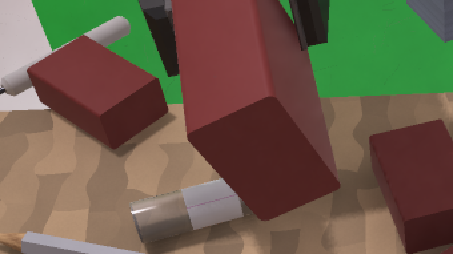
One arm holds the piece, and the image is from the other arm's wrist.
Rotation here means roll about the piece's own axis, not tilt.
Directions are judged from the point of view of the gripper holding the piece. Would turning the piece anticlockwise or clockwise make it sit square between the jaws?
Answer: anticlockwise
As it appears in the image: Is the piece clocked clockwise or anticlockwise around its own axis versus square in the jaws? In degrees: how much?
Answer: anticlockwise, 16°
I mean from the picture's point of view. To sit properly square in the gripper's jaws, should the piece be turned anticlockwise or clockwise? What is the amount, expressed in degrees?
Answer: clockwise, 16°
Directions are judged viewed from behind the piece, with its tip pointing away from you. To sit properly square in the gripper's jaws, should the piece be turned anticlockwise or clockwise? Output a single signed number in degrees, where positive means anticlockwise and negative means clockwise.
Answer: 16
